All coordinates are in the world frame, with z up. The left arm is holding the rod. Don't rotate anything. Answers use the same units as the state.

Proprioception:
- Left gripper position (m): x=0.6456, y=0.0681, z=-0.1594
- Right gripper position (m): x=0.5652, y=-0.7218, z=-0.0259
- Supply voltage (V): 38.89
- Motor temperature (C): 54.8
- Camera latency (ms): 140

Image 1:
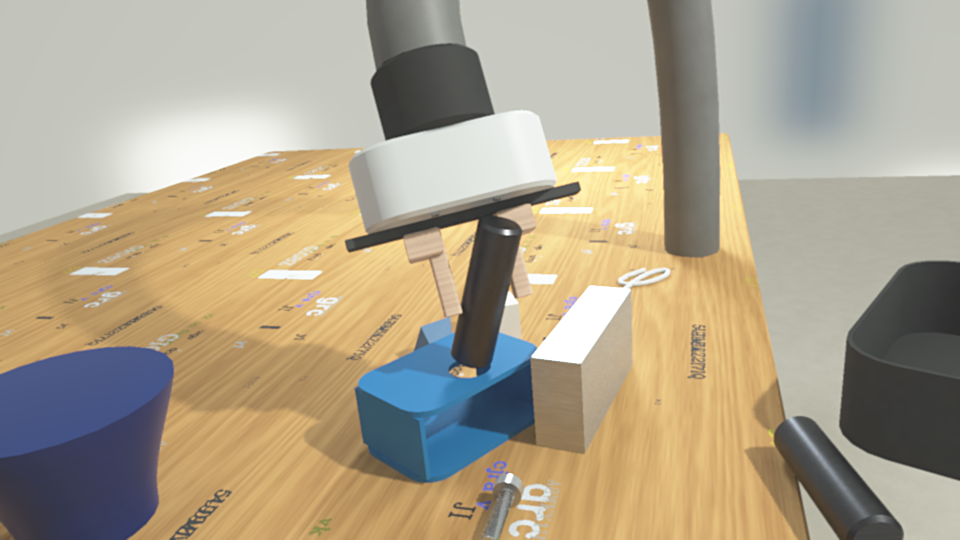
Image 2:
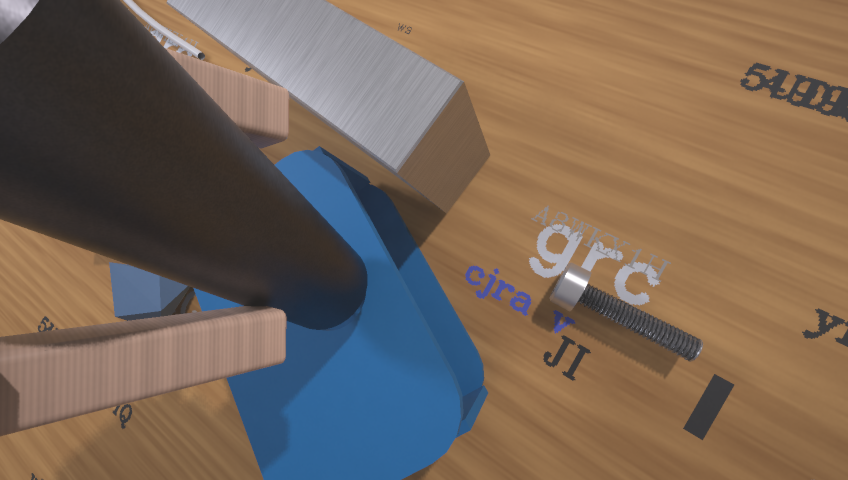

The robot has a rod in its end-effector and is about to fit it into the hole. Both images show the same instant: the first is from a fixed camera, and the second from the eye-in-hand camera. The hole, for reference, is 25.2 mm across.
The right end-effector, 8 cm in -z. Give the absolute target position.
x=0.5652, y=-0.7218, z=-0.1059
